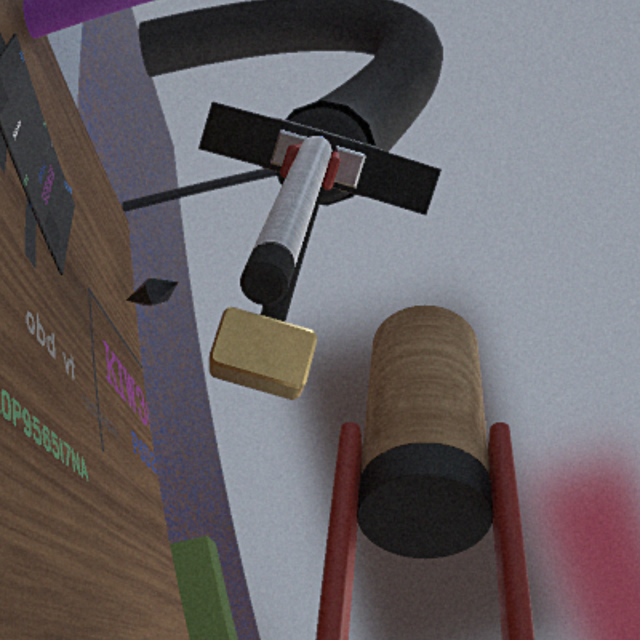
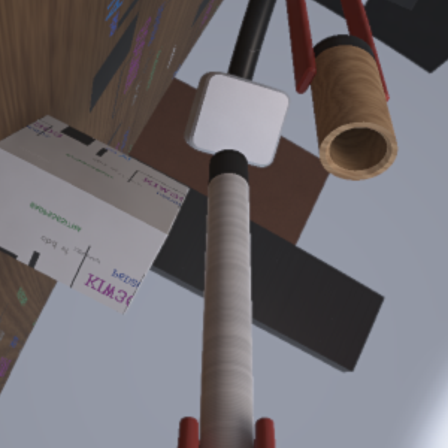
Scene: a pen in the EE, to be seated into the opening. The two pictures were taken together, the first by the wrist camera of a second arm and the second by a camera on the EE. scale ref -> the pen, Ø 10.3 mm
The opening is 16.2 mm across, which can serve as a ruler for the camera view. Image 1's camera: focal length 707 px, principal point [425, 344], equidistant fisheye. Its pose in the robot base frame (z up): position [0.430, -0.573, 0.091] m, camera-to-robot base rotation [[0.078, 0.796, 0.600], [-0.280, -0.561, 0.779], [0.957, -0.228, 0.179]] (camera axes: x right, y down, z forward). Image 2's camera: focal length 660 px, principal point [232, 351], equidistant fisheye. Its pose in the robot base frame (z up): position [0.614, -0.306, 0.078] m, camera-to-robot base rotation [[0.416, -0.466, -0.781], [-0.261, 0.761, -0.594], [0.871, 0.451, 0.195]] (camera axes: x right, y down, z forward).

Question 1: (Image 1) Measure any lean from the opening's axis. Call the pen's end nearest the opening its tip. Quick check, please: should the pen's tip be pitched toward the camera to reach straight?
No
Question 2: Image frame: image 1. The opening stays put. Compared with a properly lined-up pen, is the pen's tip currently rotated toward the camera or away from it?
The tip is rotated 5° toward the camera.
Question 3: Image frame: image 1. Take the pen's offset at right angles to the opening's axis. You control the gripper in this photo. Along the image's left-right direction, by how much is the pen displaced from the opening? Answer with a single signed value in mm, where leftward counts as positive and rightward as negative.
+35.2 mm
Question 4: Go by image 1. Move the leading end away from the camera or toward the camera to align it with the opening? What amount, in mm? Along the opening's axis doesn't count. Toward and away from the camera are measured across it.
Away, 5.6 mm
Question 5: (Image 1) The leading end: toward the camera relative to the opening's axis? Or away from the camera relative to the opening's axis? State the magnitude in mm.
Toward, 5.6 mm
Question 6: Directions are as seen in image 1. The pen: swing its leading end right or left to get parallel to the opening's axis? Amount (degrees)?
0°
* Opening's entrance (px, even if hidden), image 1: [425, 349]
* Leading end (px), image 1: [263, 286]
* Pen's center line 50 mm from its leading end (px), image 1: [296, 199]
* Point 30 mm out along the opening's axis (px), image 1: [425, 273]
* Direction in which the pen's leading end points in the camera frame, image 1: [0.02, 0.54, -0.84]
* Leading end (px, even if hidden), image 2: [228, 162]
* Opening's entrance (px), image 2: [358, 152]
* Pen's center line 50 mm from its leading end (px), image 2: [227, 305]
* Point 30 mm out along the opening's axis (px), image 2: [372, 233]
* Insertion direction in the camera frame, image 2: [0.01, -0.86, 0.52]
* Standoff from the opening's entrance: 4.9 mm
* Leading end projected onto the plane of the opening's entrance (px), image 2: [228, 149]
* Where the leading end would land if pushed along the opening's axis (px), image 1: [258, 299]
